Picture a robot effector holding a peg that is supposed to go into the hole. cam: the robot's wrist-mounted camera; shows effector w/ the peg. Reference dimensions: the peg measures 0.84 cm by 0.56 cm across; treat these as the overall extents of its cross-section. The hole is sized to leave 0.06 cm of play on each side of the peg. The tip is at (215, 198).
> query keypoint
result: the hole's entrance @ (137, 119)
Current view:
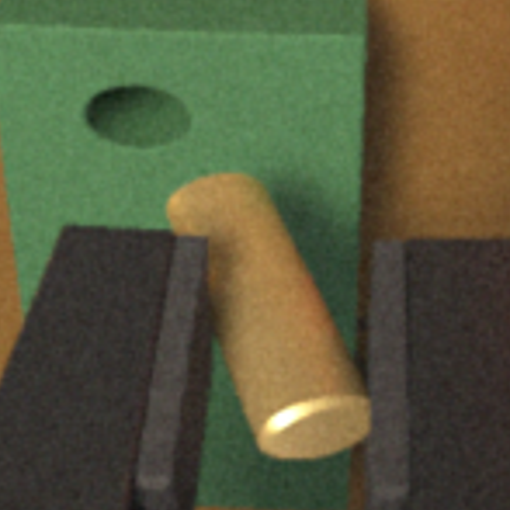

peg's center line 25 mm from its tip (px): (309, 405)
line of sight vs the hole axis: 35 degrees
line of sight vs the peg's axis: 38 degrees
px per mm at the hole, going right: 11.2
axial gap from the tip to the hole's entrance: 11.9 mm
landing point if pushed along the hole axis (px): (228, 119)
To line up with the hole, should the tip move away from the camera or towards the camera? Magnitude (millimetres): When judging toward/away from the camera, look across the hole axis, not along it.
away, 2.0 mm
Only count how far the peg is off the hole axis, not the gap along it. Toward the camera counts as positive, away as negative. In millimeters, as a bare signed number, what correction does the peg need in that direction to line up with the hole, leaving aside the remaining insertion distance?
-2.0
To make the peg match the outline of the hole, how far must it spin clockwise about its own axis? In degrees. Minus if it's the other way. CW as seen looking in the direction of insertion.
0
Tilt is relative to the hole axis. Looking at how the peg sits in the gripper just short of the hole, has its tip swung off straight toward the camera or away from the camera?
Its tip has swung 4° away from the camera.
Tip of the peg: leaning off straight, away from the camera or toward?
Away
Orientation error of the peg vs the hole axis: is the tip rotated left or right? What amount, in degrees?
left, 19 degrees
